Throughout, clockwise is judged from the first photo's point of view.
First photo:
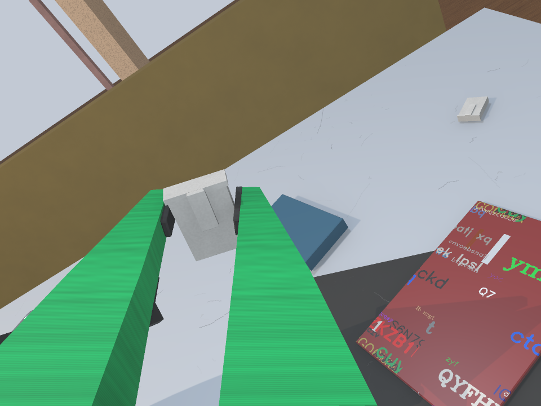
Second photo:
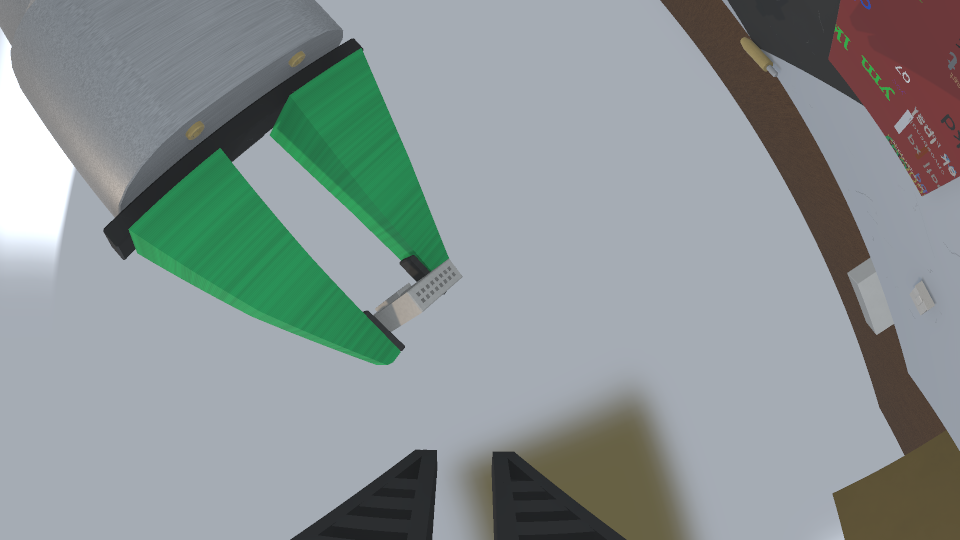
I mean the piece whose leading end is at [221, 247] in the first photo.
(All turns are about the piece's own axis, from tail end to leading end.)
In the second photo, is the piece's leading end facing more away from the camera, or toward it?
toward
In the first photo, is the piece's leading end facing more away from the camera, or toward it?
away
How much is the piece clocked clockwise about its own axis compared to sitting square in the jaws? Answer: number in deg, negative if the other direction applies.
-11.9
